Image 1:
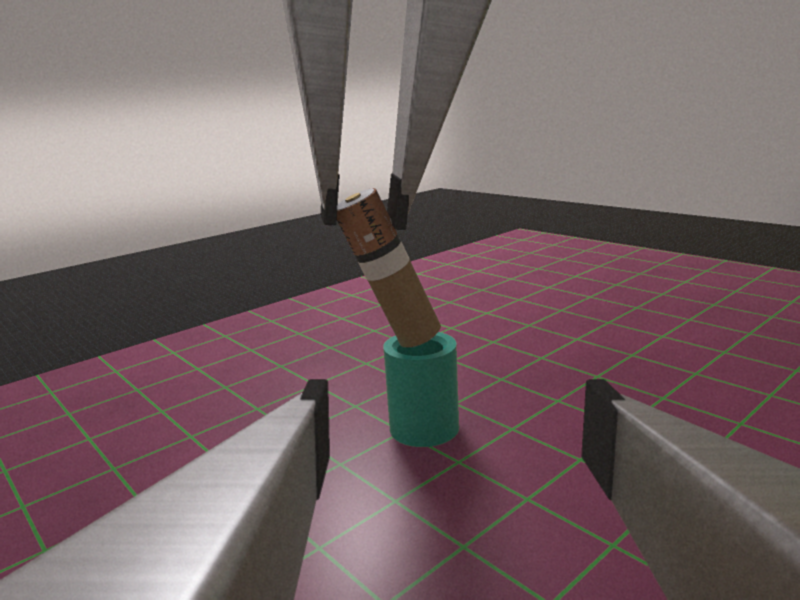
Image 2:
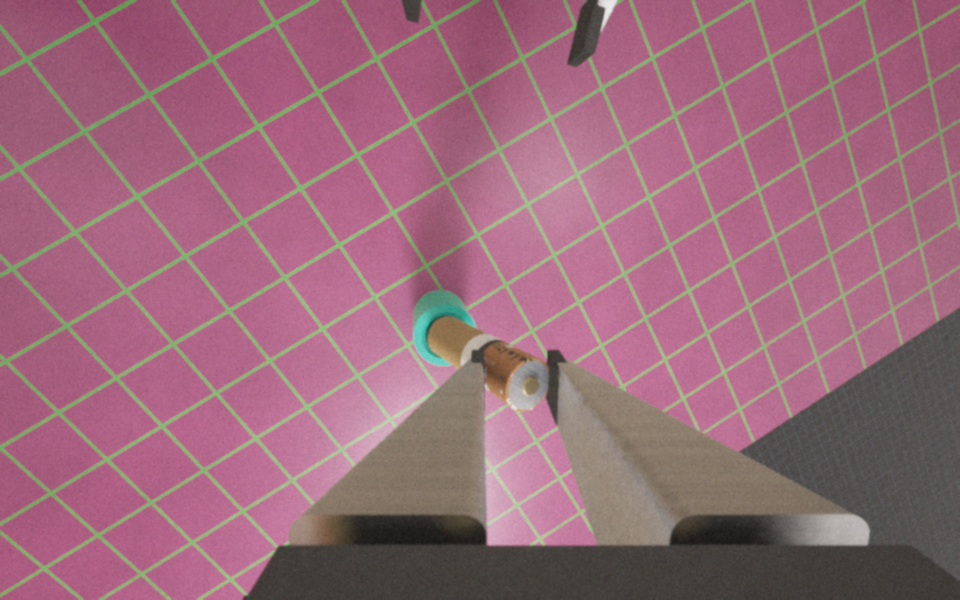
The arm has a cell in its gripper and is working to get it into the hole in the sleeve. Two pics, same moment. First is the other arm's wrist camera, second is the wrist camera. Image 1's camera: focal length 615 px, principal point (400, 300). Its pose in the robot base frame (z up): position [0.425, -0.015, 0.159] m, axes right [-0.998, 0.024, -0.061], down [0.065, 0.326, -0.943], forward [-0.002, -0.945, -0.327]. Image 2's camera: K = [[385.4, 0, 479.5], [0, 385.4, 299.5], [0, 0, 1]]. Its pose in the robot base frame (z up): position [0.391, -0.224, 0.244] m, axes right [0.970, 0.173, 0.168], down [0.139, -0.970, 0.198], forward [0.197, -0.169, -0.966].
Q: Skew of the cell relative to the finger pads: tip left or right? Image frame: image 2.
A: left
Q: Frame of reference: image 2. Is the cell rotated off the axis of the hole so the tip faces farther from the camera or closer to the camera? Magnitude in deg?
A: closer, 6°
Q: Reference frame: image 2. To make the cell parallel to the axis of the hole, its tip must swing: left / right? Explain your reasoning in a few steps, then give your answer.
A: Tip at (446, 335)
50 mm back along its center line: (499, 367)
If it were straight, that would be at (456, 372)
The difference has a component of 43.1 px right
At about 2.47 px/mm, that's 43.1 / 2.47 = 17.4 mm
Its rear end leans asin(17.4 / 50) = 20° that way, so its tip points left
Answer: right
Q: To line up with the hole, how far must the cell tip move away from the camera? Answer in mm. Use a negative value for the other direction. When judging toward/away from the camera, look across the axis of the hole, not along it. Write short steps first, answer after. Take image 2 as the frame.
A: Image 2: tip at (446, 335), hole at (445, 335)
Image 1: tip at (420, 334), hole at (419, 344)
Let g be the gap along the axis, d the offset away from image 2's camera, and s the offset to the right in image 2
s ≈ 0.3 mm
In image 2 it looks 0.0 mm out along the axis: 0.3 g + 0.95 d = 0.0
In image 1 it looks 4.5 mm out along the axis: 0.92 g + 0.36 d - 0.18 s = 4.5
Solving: g = 5.6 mm, d = -1.8 mm
Answer: 1.8
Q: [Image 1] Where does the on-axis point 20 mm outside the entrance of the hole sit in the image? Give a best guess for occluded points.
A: (417, 304)
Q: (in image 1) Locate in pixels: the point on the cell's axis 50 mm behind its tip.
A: (373, 240)
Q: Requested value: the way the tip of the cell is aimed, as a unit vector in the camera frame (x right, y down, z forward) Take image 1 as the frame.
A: [0.41, 0.84, 0.35]
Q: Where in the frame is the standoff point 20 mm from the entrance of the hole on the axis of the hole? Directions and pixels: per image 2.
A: (449, 347)
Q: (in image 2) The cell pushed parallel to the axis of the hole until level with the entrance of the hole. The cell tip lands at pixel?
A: (445, 332)
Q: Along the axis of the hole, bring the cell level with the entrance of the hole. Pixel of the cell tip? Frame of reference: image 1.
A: (421, 345)
